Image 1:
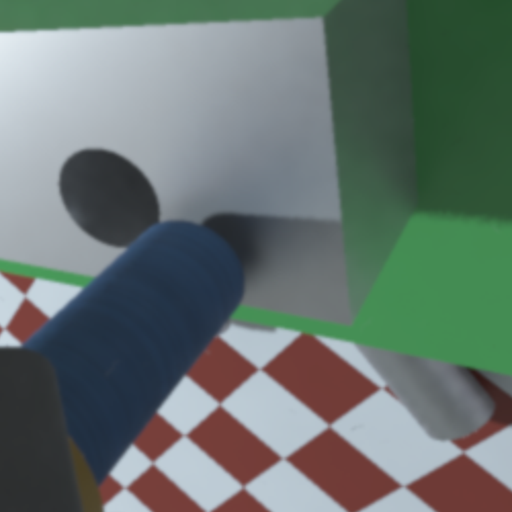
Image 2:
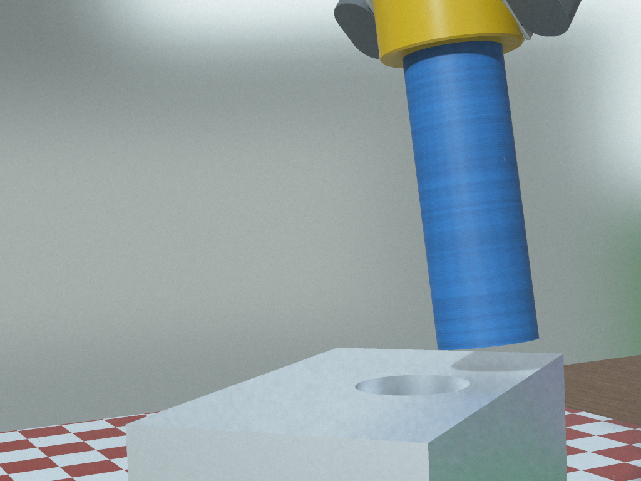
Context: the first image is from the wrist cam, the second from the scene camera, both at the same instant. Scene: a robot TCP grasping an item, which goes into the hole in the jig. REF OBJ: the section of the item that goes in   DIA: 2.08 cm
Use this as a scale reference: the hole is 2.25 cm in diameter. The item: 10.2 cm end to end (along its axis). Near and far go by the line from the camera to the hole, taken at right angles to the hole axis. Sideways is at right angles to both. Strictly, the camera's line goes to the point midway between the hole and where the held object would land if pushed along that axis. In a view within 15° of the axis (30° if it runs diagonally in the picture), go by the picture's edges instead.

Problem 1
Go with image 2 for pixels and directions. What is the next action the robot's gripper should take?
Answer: Tilt the item's rear end 5° right and 5° toward the camera, pivoting on its tip. Shift the item 15 mm left and 14 mm toward the camera. Then push it straight in.

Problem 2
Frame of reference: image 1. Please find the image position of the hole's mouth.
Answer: (107, 198)

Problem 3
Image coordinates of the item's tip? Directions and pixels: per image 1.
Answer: (187, 272)

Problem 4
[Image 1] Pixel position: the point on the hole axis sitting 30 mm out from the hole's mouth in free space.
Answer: (22, 278)

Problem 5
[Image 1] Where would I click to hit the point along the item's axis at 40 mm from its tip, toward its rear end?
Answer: (80, 388)

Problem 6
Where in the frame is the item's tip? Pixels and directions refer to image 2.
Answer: (488, 343)

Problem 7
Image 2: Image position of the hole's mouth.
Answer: (412, 384)

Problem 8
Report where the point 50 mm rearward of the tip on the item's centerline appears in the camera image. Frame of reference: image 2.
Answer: (458, 103)

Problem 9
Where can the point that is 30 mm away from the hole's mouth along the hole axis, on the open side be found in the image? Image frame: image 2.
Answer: (406, 231)

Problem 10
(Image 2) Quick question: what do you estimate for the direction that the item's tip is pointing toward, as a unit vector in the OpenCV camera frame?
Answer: [0.12, 0.99, -0.04]

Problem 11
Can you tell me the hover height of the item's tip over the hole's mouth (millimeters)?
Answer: 6 mm

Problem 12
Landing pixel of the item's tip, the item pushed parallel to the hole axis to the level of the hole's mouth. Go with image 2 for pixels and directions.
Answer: (489, 371)

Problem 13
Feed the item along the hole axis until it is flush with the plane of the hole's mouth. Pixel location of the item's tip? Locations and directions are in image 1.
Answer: (200, 256)
